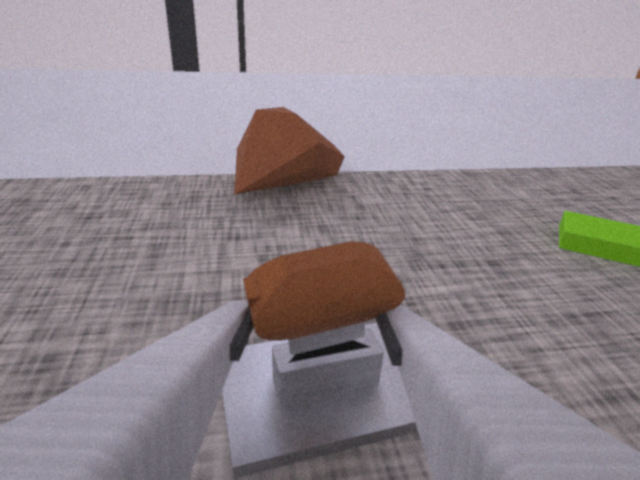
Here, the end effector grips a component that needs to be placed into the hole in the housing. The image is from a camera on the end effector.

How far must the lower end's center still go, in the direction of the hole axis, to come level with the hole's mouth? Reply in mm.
5.5 mm
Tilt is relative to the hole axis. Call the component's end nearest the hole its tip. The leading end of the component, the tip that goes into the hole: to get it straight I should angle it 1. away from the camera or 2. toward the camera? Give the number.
2
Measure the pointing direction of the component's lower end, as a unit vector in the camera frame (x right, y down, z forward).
[0.05, 0.81, 0.58]
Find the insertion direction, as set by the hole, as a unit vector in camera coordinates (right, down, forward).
[-0.04, 0.87, 0.50]
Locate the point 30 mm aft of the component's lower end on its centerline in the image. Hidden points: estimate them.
[322, 268]
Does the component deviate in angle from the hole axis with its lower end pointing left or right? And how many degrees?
Right, 5°
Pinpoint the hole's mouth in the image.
[328, 348]
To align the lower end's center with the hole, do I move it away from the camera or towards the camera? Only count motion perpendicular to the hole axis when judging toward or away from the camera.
Away
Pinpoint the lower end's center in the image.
[326, 341]
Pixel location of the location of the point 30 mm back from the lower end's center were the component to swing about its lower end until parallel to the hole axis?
[331, 262]
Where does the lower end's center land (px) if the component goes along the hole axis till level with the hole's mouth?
[325, 354]
